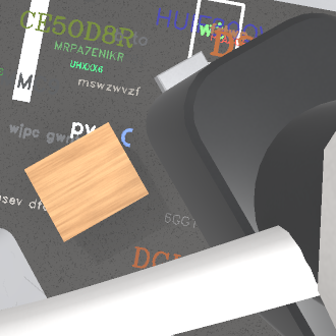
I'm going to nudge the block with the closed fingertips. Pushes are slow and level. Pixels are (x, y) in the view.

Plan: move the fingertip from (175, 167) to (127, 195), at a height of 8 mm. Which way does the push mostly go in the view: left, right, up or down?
left

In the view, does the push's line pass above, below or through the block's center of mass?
Below it

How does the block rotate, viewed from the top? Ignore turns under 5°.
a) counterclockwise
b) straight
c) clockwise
c
